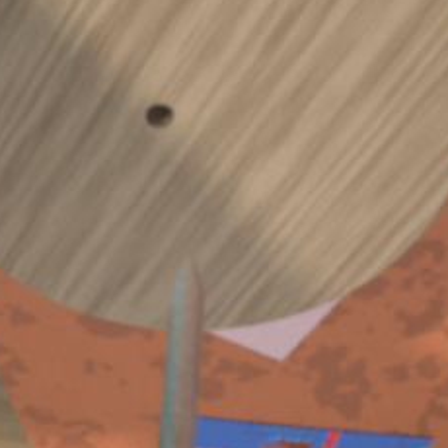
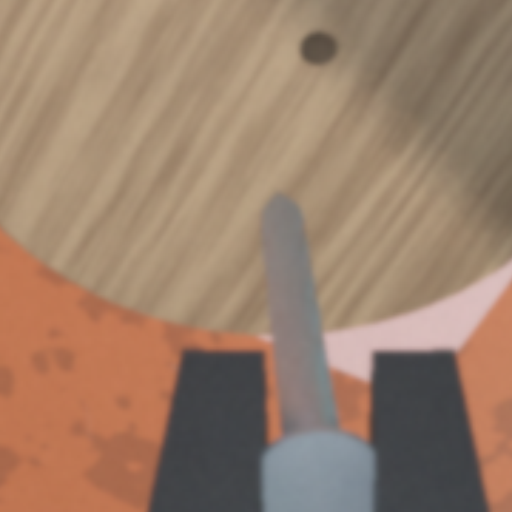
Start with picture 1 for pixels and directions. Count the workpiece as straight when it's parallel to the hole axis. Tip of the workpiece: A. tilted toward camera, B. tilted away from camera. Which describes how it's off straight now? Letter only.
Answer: A

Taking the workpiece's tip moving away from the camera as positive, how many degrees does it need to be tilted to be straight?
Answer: 10°

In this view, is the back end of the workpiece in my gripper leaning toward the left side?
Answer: Yes

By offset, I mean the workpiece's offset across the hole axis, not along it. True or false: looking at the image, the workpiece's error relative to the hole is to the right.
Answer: True

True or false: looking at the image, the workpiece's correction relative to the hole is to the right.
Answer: False
